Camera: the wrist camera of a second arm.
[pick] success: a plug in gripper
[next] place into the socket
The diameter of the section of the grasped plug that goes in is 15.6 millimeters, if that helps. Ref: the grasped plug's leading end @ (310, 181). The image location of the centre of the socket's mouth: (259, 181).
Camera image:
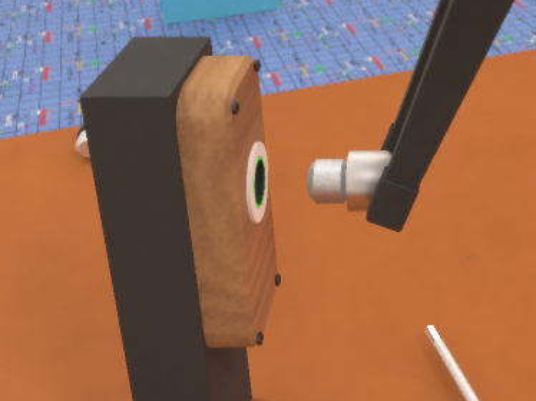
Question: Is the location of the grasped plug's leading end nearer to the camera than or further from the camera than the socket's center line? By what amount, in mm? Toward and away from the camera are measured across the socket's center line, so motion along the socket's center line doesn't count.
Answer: Can't tell exactly from this view: somewhere between 6.0 mm nearer and 4.0 mm further. I'd look again from closer, or from another side.
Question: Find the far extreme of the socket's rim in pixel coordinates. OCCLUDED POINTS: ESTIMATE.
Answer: (264, 181)
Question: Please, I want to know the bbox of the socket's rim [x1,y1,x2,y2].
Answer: [254, 159, 264, 204]
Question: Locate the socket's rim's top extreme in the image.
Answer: (260, 159)
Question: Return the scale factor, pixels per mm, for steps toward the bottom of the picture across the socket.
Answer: 2.9
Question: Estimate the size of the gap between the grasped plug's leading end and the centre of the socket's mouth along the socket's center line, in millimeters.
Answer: 17.8
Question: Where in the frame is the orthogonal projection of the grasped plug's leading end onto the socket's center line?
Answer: (310, 181)
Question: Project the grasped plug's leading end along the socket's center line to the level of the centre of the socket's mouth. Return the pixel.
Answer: (259, 182)
